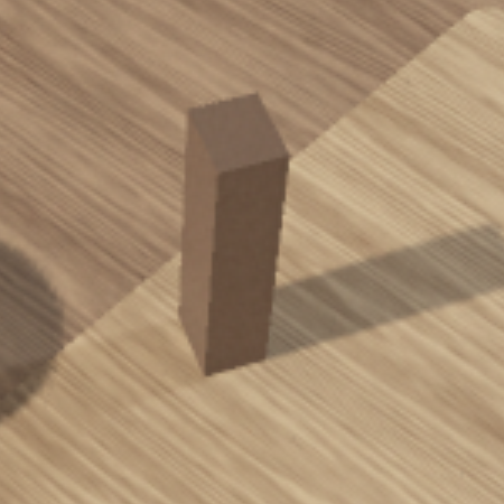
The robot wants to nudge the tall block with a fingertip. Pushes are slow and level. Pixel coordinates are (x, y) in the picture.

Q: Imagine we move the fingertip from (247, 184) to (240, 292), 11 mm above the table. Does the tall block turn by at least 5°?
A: Yes.
